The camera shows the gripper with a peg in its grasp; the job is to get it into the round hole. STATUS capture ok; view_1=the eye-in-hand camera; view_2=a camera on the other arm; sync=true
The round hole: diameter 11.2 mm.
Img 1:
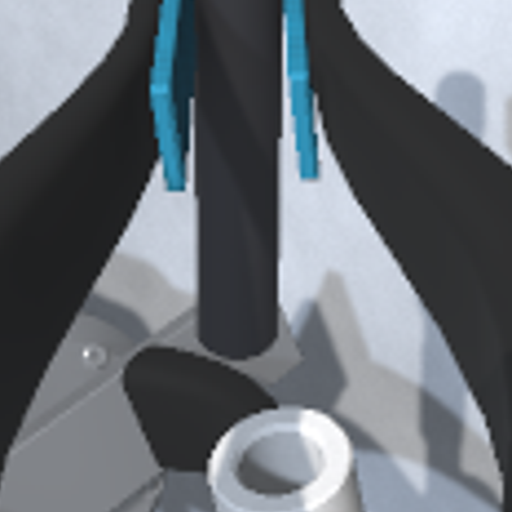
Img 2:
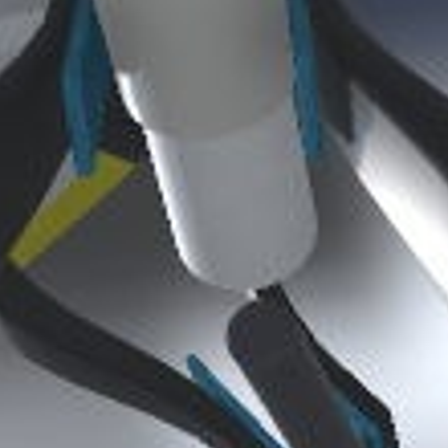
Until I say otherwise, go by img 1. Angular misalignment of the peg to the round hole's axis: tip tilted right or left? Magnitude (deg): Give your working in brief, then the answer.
Tip at [236, 338]
30 mm back along its center line: [238, 131]
If it were straight, that would be at [189, 131]
The difference has a component of 46.9 px right
At about 8.25 px/mm, that's 46.9 / 8.25 = 5.7 mm
Its tail end leans asin(5.7 / 30) = 11° that way, so its tip points left
Answer: 11 degrees left
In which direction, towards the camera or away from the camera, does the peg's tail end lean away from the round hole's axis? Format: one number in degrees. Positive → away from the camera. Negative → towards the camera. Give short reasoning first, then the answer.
If it were straight, the peg would be seen about 53° from end-on
It's seen about 51° from end-on
Its tail end leans 53 - 51 = 2° towards the camera, so its tip points away from the camera
Answer: -2
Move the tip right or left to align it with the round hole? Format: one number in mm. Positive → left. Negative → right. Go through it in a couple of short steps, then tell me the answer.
Tip at [236, 338], round hole at [279, 458]
Gap along the axis ≈ 18.7 mm
Pushed straight in, it lands at [263, 457]
Its miss has a component of 15.3 px left
Scale that way ≈ 7.61 px/mm
Offset = 15.3 / 7.61 = 2.0 mm
Answer: -2.0
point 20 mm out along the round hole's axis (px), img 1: [251, 330]
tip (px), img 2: [258, 329]
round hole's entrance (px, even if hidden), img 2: [246, 231]
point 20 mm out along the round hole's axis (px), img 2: [268, 324]
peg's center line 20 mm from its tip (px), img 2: [295, 392]
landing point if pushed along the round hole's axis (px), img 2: [237, 242]
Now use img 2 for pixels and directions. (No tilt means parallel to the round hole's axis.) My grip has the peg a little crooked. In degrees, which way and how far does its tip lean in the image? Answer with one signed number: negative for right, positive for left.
9°
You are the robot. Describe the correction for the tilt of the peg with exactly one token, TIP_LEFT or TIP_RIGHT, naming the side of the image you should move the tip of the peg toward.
TIP_RIGHT
